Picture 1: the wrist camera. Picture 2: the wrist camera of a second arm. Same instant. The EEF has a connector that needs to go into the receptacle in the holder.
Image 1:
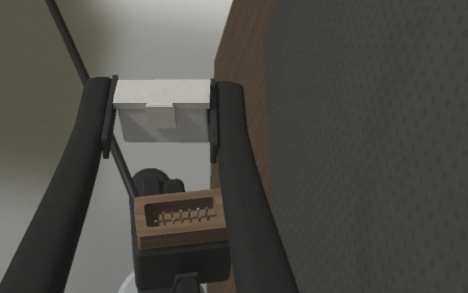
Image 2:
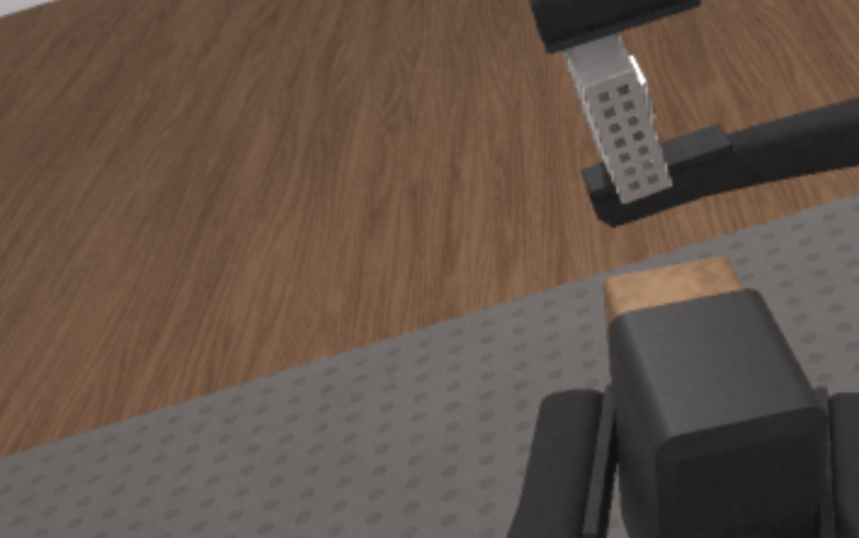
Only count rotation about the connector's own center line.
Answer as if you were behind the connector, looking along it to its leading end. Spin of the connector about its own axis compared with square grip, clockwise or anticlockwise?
clockwise

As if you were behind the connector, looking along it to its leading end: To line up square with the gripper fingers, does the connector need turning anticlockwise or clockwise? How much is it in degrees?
3° anticlockwise

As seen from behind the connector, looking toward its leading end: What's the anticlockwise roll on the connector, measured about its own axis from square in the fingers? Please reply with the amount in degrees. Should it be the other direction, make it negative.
-3

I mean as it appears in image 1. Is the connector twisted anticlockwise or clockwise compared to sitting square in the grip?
clockwise
